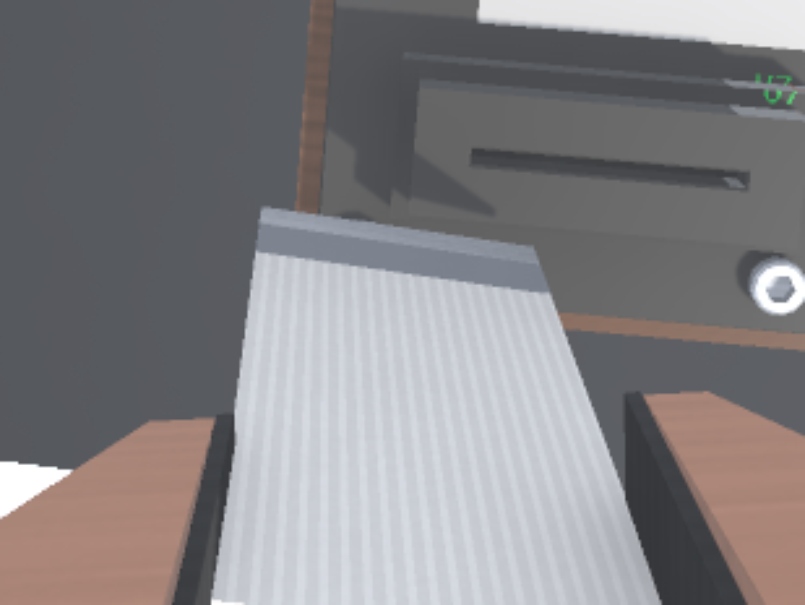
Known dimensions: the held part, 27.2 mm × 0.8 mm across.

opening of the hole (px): (608, 168)
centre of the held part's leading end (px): (398, 230)
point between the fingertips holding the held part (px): (432, 467)
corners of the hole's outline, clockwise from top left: (471, 148), (747, 172), (745, 188), (470, 164)
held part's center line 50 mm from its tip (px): (442, 570)
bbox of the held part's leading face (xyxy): [264, 207, 530, 254]
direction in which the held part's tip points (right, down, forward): [-0.06, -0.21, 0.97]
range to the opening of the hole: 13.2 cm
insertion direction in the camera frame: [0.03, -0.10, 0.99]
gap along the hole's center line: 5.1 mm
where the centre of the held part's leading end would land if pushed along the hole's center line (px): (400, 216)

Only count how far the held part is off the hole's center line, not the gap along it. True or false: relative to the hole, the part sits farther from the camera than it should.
True

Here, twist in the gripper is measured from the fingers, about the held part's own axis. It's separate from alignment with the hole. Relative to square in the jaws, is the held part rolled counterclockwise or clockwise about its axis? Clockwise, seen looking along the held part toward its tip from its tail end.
clockwise

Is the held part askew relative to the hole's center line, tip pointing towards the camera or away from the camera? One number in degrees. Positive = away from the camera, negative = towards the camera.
-7

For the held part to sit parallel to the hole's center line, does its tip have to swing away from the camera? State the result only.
yes

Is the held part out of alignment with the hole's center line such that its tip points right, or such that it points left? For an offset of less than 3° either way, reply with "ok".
left

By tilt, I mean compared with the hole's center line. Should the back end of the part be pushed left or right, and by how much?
Left, 4°

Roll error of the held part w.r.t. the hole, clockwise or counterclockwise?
clockwise

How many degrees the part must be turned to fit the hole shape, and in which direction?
6° counterclockwise
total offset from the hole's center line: 21.7 mm
